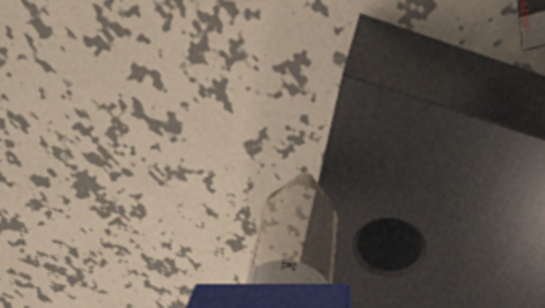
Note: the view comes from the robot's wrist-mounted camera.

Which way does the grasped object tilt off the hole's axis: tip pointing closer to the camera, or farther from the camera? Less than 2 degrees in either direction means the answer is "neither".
neither
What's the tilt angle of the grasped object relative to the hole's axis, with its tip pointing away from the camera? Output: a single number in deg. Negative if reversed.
-1
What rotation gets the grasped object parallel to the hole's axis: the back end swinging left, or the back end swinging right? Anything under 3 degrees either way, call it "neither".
Left
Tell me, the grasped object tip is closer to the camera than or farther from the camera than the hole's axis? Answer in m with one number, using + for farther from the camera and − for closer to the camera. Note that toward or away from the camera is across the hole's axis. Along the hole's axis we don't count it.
-0.0166
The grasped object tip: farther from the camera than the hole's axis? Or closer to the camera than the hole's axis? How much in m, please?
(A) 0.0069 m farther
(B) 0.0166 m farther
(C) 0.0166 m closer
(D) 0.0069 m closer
C
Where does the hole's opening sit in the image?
(389, 248)
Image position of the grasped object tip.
(305, 179)
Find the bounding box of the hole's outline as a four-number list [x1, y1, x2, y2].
[356, 221, 422, 274]
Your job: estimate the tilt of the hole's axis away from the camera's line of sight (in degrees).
38
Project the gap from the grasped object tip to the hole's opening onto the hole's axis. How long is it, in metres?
0.0021 m
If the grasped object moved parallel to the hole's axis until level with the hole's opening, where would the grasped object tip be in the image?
(306, 174)
